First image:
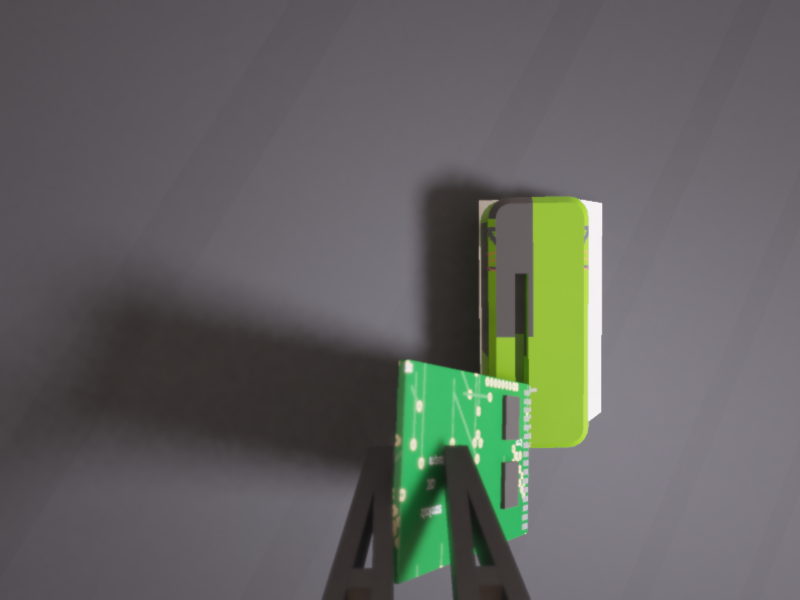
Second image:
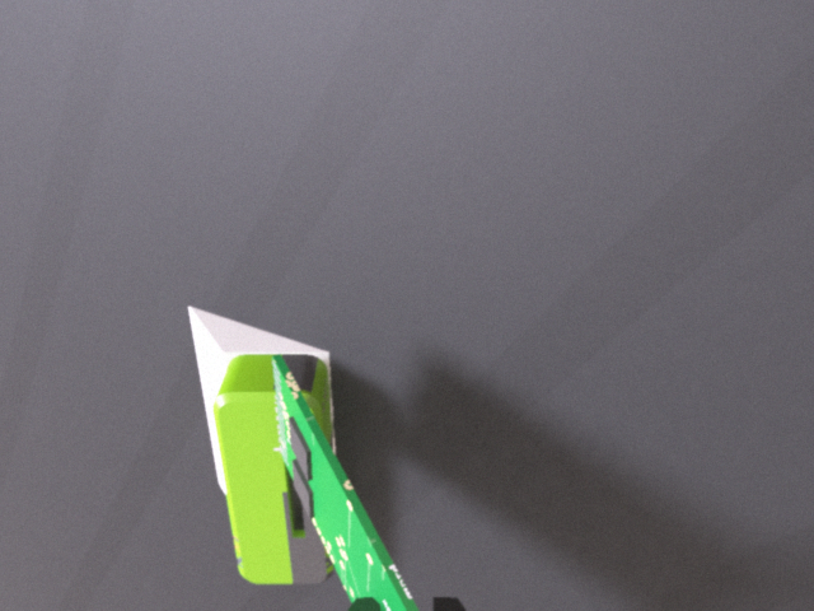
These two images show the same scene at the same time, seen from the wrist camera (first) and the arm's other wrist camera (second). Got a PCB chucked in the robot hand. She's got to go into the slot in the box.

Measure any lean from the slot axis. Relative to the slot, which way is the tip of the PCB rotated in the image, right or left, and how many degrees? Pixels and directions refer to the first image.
Right, 28 degrees
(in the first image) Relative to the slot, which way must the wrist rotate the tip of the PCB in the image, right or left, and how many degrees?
Left, 28 degrees
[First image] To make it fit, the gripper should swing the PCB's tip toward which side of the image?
Left
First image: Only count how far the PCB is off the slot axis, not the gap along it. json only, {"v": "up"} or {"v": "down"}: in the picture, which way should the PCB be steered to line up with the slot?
{"v": "up"}
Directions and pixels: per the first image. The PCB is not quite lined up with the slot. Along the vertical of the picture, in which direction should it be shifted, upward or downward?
Upward
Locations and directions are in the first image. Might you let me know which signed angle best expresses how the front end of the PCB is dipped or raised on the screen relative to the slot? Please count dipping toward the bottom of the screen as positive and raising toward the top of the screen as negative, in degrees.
+14°
